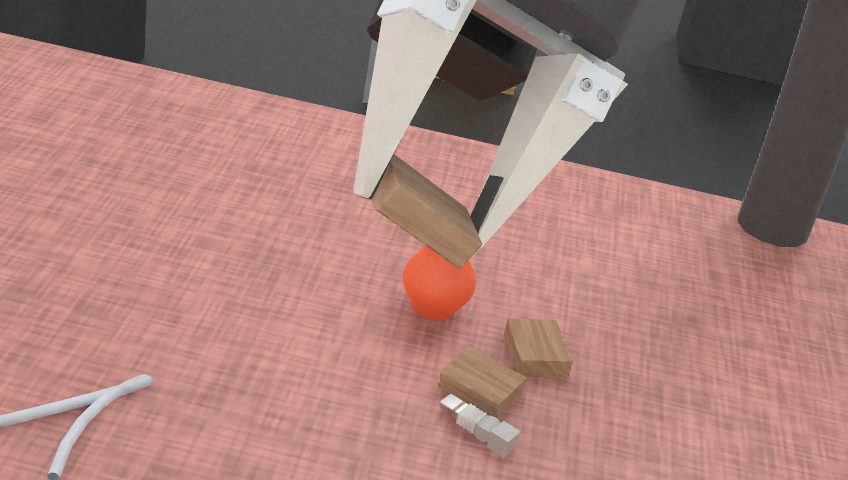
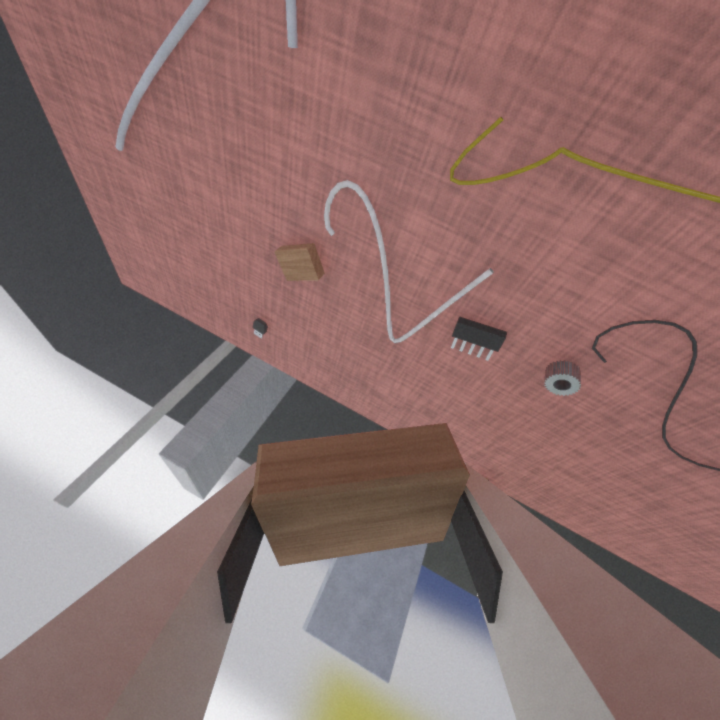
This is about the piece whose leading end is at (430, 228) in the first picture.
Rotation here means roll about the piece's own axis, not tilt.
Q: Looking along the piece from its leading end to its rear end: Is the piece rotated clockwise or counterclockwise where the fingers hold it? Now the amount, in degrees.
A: clockwise, 8 degrees

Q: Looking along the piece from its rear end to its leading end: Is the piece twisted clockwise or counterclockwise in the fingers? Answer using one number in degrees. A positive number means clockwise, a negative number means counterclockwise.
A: -8

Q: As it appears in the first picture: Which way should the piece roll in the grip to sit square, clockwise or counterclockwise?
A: counterclockwise

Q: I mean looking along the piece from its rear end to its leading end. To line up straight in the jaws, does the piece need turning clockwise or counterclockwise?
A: clockwise

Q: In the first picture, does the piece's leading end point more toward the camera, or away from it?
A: toward
